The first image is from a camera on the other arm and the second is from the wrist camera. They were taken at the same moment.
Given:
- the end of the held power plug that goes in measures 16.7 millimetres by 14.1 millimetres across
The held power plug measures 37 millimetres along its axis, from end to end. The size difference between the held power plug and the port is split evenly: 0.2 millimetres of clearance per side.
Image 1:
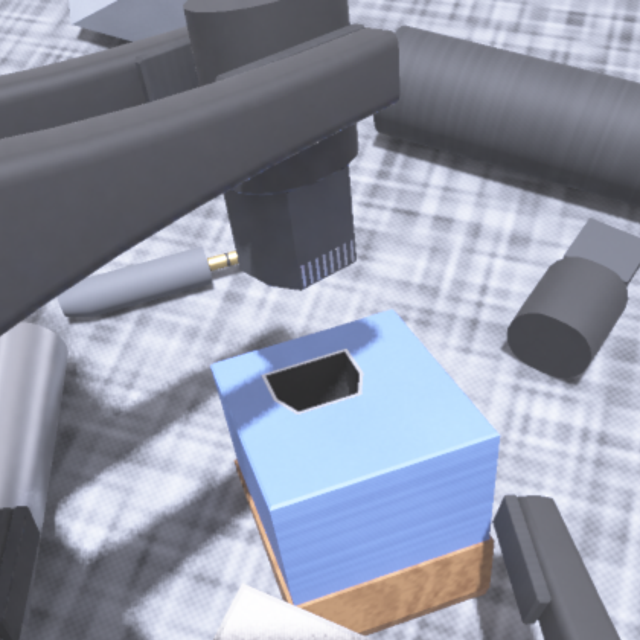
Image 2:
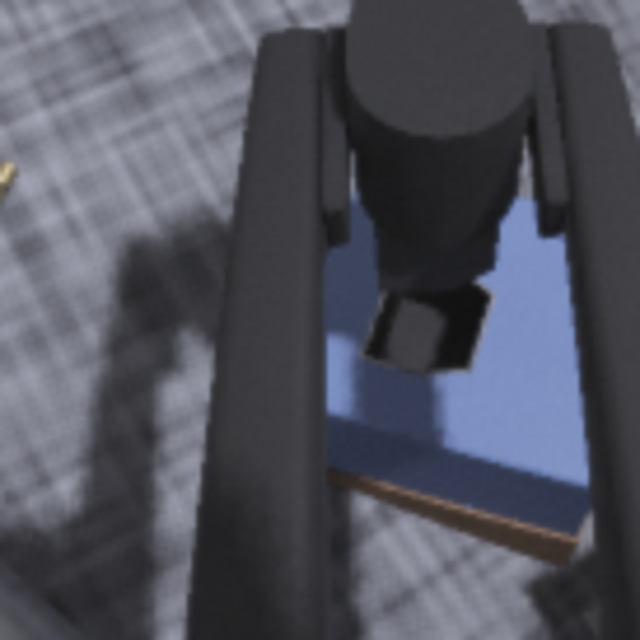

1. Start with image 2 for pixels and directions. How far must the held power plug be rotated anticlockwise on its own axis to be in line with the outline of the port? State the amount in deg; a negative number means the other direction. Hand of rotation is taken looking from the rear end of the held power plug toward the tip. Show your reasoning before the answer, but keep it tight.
Across its tip, its midline runs from [377, 233] to [491, 229]
Matched to the port, that would run from [380, 216] to [489, 246]
So it's rolled about 20° anticlockwise
Final answer: -20
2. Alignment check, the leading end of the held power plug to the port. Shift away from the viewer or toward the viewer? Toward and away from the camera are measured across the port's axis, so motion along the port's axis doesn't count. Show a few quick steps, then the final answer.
Image 2: tip at [434, 231], port at [431, 317]
Image 1: tip at [303, 264], port at [316, 382]
Let g be the gap along the axis, d the offset away from image 2's camera, and s the offset to the right in image 2
s ≈ 0.2 mm
In image 2 it looks 10.6 mm out along the axis: 0.42 g + 0.91 d = 10.6
In image 1 it looks 19.5 mm out along the axis: 0.82 g + 0.29 d - 0.5 s = 19.5
Solving: g = 23.6 mm, d = 0.7 mm
Final answer: Toward
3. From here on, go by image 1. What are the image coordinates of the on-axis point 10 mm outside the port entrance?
[309, 337]
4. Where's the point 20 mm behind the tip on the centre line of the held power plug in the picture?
[284, 131]
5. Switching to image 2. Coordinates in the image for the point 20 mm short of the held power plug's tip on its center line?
[436, 140]
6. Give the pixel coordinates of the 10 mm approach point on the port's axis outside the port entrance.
[431, 286]
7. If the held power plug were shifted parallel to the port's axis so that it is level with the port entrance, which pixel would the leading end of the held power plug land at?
[433, 312]
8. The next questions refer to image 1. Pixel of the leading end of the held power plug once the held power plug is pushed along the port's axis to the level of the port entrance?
[320, 381]
